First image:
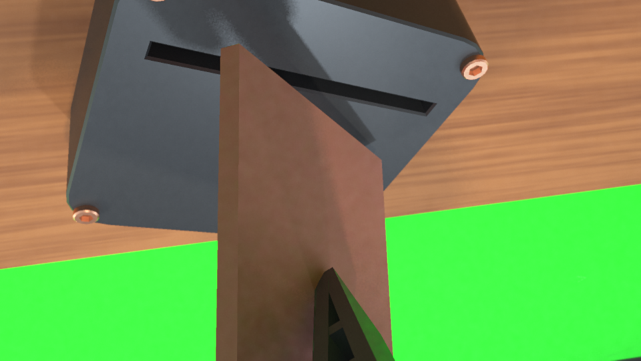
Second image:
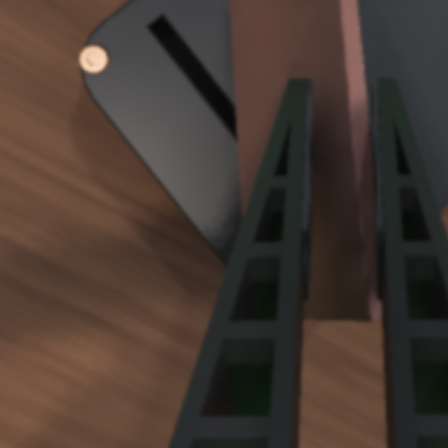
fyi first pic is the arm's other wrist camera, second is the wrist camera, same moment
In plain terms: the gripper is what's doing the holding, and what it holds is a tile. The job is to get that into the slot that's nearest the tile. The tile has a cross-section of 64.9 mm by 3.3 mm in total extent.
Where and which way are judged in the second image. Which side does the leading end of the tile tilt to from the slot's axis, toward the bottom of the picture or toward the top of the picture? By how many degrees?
14 degrees down
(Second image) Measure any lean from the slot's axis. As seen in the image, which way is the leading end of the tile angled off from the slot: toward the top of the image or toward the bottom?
bottom
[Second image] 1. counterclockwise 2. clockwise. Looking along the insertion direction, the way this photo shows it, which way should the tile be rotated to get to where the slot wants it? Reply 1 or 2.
1
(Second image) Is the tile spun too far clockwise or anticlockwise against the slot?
clockwise
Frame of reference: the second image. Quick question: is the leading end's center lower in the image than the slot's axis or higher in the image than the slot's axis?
lower
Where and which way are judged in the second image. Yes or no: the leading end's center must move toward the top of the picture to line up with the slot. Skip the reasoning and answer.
yes
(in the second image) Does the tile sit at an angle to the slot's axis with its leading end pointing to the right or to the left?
left
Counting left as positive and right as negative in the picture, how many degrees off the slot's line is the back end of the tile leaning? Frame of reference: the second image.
-17°
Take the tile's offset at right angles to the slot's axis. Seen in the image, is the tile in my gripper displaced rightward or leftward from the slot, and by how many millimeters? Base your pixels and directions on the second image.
Leftward, 1.4 mm
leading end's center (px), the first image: [319, 116]
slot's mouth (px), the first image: [306, 83]
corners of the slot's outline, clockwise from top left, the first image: [152, 43], [434, 104], [425, 114], [147, 57]
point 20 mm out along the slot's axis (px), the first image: [325, 157]
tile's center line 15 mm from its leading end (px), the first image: [322, 190]
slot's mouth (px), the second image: [248, 139]
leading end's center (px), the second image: [245, 151]
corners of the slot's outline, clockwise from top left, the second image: [148, 26], [162, 16], [344, 249], [331, 260]
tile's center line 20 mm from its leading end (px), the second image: [284, 134]
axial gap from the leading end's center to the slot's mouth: 11.2 mm
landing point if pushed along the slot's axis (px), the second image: [241, 146]
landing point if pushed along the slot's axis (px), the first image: [309, 76]
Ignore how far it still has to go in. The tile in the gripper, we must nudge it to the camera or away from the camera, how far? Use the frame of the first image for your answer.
Away from the camera, 1.8 mm.
